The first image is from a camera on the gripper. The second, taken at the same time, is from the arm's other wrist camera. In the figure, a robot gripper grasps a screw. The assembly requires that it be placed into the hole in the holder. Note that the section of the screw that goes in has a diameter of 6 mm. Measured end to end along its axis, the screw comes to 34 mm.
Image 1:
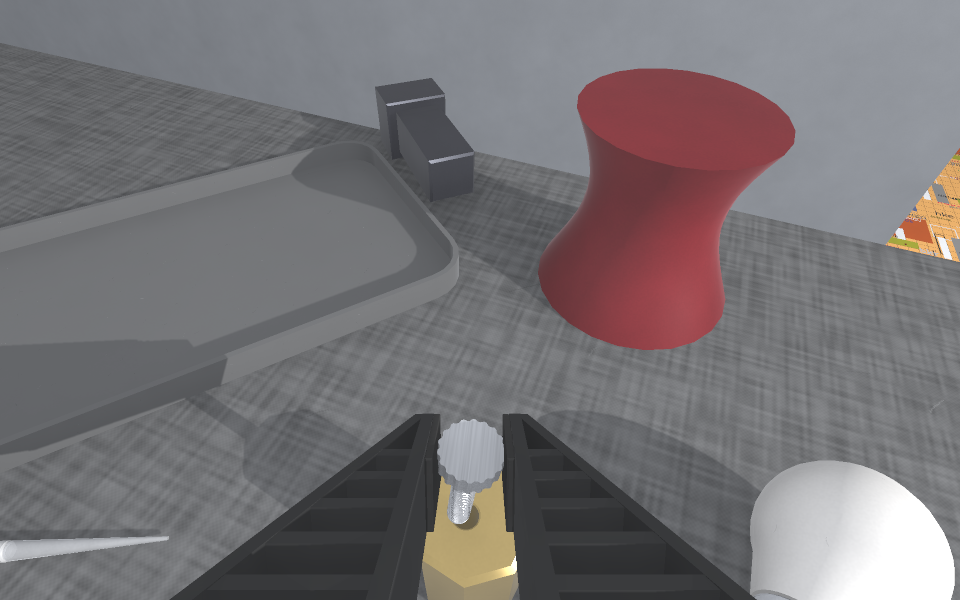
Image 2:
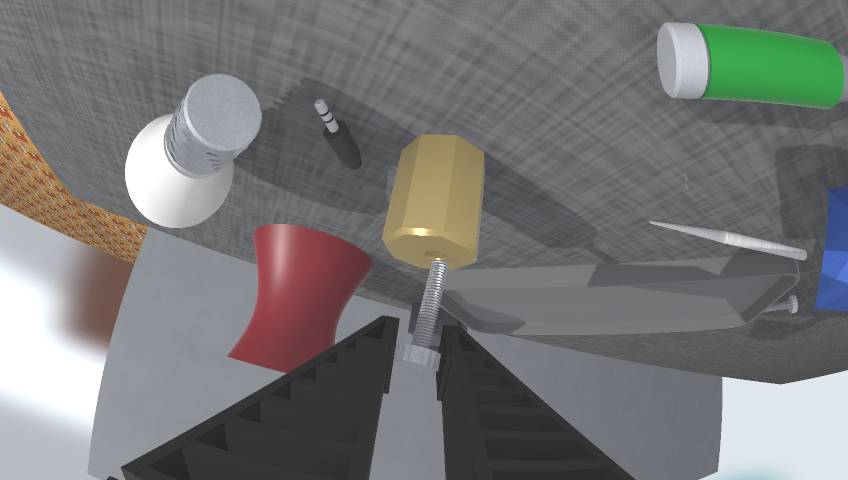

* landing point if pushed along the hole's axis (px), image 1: (458, 517)

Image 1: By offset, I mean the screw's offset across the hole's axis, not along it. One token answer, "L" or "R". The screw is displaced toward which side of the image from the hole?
L

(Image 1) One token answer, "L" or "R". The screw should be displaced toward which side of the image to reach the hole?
R
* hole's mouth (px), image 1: (465, 515)
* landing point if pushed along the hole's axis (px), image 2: (441, 255)
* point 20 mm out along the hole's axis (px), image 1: (466, 481)

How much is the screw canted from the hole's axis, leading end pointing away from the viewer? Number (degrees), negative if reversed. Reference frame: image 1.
1
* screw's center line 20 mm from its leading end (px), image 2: (426, 322)
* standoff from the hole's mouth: 3 mm
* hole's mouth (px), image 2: (435, 255)
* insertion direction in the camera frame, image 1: [-0.02, 0.69, 0.72]
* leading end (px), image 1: (458, 512)

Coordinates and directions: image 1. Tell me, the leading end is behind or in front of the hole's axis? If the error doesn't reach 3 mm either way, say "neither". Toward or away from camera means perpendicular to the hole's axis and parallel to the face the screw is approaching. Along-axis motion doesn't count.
neither

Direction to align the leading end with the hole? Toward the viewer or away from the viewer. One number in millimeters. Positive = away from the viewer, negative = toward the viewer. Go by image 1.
1
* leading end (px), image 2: (440, 264)
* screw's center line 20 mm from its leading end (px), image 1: (465, 478)
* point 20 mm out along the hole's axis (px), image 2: (427, 313)
